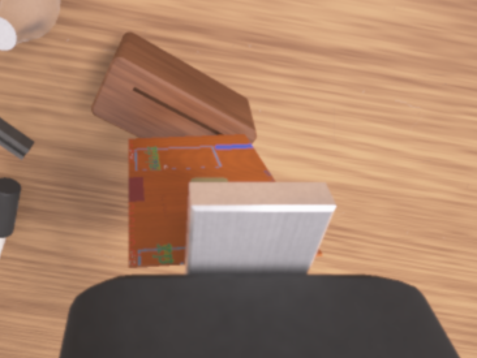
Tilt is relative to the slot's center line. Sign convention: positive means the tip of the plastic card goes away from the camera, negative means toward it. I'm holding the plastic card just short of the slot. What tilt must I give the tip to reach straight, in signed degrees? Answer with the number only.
-7.0
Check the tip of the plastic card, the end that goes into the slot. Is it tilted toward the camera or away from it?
Away from it
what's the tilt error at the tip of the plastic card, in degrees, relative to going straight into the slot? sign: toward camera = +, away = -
-7.0°
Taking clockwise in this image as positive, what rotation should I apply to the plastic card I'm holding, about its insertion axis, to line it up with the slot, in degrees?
+28.8°
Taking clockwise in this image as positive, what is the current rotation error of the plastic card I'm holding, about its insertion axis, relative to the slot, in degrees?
-28.8°
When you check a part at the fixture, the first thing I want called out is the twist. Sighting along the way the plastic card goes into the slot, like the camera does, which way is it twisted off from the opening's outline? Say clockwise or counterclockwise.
counterclockwise
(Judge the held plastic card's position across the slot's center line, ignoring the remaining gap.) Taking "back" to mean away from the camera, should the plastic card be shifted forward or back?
forward
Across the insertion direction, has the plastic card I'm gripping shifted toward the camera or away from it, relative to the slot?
It has shifted away from the camera.
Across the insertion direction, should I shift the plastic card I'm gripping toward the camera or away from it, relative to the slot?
I should shift it toward the camera.
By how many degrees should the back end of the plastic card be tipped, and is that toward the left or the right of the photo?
7.8°, toward the left.
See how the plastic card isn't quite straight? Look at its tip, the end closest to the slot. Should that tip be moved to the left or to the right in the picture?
Right
